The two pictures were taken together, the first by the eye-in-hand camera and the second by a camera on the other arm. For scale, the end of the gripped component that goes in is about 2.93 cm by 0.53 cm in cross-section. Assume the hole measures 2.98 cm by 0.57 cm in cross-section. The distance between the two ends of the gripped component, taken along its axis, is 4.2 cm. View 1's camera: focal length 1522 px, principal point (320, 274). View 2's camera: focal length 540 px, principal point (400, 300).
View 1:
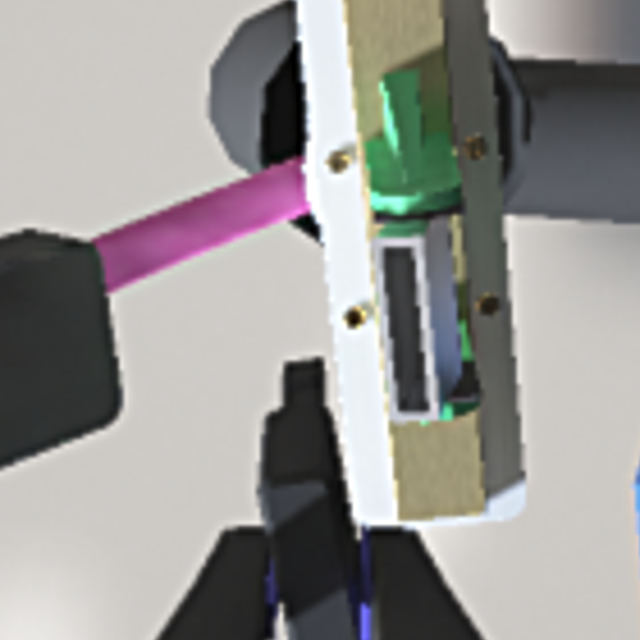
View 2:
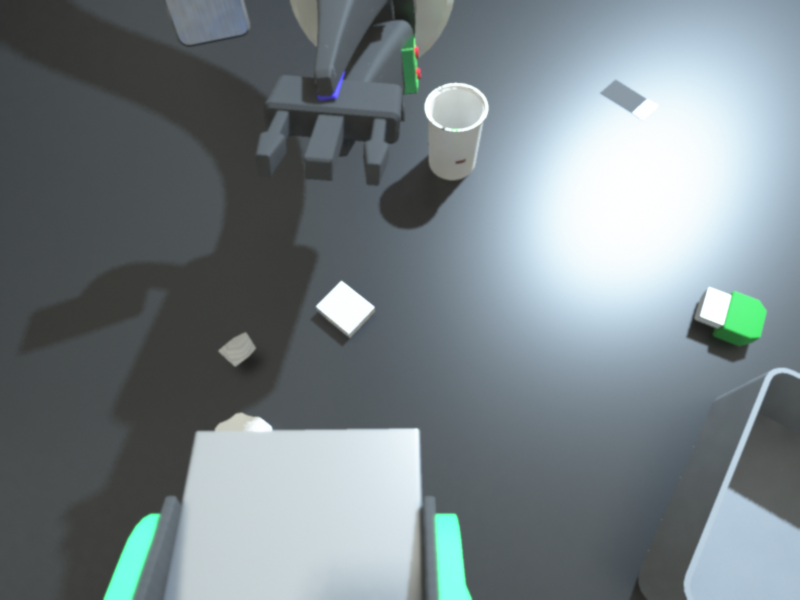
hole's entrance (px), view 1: (405, 331)
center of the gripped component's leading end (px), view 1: (320, 450)
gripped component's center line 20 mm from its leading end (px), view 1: (320, 521)
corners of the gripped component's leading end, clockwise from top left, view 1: (282, 362), (322, 355), (357, 535), (319, 541)
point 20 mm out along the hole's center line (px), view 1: (379, 371)
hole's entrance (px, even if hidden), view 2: (311, 439)
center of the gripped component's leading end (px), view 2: (318, 170)
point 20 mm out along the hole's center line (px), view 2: (320, 326)
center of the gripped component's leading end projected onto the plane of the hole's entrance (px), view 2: (292, 443)
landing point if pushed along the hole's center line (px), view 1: (411, 313)
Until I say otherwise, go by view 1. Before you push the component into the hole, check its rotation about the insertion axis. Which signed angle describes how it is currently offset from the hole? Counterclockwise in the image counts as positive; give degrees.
+4°
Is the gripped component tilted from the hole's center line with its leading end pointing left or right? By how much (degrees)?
left, 15°
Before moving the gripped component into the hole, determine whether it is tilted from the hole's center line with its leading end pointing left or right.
left
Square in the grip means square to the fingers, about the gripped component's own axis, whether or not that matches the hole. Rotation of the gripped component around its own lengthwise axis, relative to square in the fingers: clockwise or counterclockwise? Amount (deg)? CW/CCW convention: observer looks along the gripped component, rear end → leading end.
counterclockwise, 10°
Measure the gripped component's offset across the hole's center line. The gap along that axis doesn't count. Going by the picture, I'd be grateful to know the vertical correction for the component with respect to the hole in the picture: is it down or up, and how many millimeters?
Down, 3.3 mm
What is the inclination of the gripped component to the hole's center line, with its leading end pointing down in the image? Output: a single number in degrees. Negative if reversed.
-1
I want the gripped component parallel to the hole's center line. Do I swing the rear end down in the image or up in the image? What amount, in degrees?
up, 1°
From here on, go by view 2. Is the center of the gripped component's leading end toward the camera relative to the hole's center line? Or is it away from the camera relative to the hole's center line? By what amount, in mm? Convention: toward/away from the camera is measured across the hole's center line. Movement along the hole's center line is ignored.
away, 1.9 mm
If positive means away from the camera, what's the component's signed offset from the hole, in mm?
+1.9 mm
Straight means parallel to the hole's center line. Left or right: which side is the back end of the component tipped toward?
Right
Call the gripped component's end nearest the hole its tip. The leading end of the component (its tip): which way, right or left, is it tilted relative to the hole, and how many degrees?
Left, 5°
